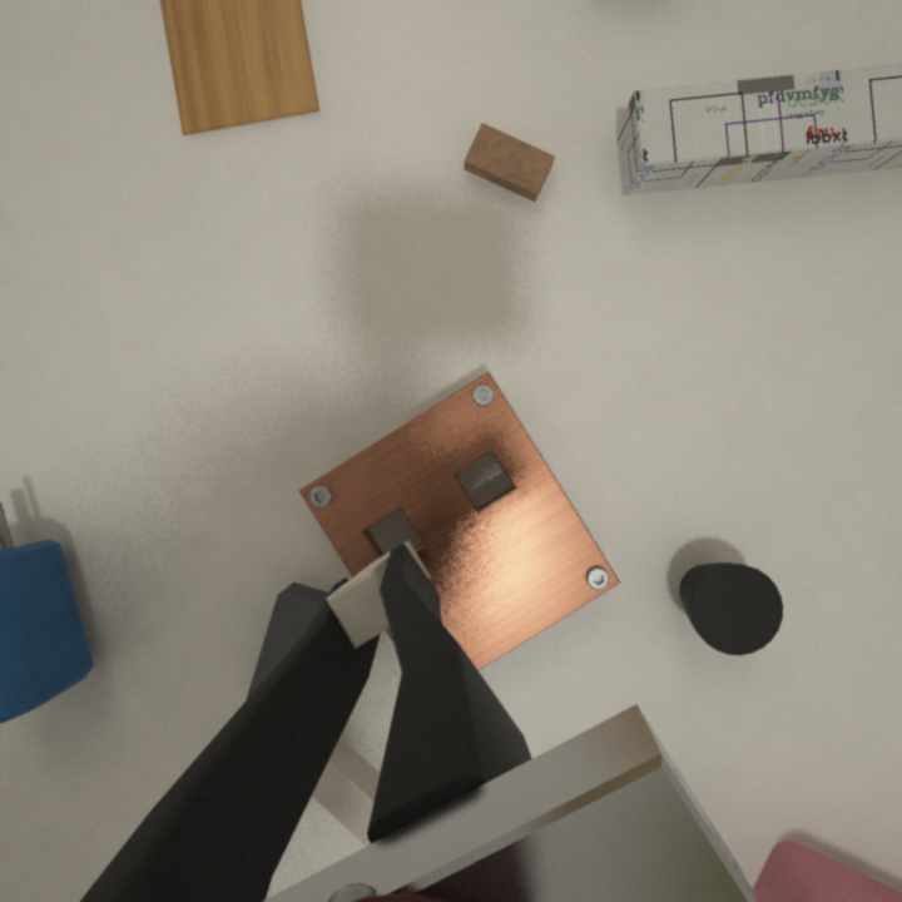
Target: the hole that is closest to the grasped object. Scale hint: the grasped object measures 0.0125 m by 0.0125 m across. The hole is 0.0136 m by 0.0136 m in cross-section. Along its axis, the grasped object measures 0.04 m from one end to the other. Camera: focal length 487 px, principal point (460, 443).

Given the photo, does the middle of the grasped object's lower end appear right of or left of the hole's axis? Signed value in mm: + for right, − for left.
+3.8
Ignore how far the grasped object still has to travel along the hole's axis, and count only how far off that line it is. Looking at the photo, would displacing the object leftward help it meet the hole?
Yes
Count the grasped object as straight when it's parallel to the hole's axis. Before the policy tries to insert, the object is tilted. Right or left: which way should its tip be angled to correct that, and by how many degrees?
Left, 5 degrees
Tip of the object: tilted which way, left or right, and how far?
5° to the right
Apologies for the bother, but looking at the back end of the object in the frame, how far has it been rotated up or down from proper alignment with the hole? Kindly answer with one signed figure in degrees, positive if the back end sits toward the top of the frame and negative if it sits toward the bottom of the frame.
+2°
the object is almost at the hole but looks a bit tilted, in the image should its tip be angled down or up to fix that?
its tip should be angled up.
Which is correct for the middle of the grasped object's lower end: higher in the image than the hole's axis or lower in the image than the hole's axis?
Lower
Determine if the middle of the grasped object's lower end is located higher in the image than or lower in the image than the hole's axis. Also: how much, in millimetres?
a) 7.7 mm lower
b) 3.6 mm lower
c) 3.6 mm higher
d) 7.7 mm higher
a
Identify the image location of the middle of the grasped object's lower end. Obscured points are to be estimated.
(402, 568)
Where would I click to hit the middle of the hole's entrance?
(392, 538)
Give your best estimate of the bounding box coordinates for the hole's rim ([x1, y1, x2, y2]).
[362, 508, 423, 568]
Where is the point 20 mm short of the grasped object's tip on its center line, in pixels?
(385, 586)
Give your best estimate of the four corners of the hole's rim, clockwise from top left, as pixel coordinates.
(362, 531), (399, 508), (423, 545), (385, 568)
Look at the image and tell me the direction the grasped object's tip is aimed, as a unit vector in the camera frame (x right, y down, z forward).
[0.10, 0.03, 0.99]
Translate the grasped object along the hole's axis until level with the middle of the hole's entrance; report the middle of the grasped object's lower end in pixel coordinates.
(405, 563)
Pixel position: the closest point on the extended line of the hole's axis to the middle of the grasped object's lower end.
(389, 542)
